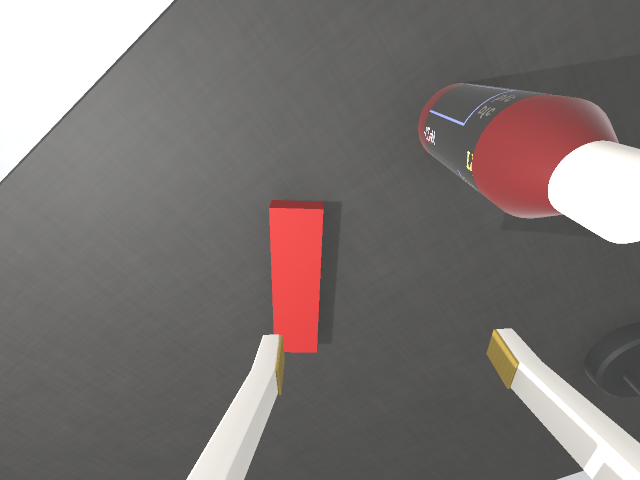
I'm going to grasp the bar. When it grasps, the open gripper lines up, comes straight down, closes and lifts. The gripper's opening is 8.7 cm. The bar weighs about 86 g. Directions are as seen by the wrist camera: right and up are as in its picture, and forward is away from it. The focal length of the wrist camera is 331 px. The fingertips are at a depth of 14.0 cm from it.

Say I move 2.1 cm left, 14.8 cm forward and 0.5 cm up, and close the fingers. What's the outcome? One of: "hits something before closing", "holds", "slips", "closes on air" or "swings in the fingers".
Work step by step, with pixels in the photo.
Open fingertips: (278, 286) and (378, 283)
Their height above the table: 1.0 cm
Way in: a finger hits the bar at (277, 296).
Answer: hits something before closing
